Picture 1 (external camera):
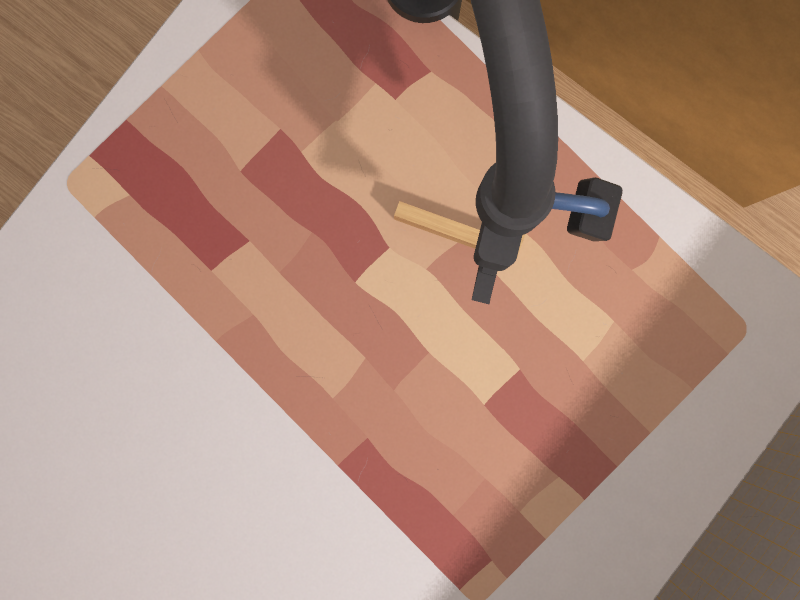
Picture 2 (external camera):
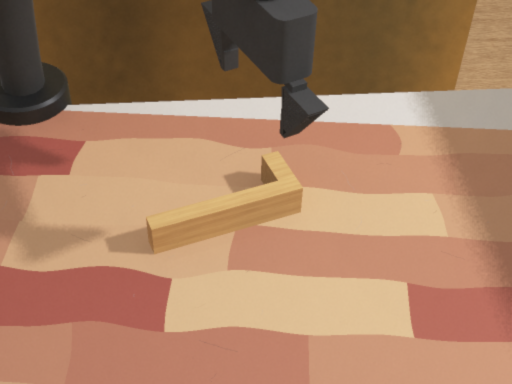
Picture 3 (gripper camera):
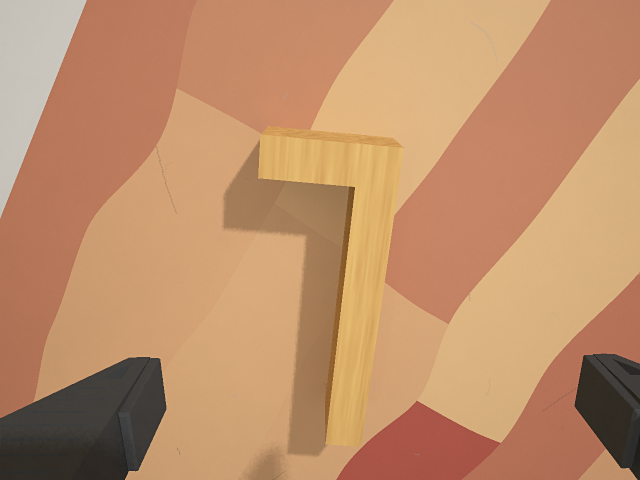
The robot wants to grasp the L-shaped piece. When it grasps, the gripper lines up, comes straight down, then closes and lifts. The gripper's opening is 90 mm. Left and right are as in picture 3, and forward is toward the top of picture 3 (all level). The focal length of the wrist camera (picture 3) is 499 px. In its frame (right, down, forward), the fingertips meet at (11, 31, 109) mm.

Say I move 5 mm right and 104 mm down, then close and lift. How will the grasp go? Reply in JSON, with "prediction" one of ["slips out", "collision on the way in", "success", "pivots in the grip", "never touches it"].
{"prediction": "success"}

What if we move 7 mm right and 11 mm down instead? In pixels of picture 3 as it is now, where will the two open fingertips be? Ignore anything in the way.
(207, 356) and (586, 354)
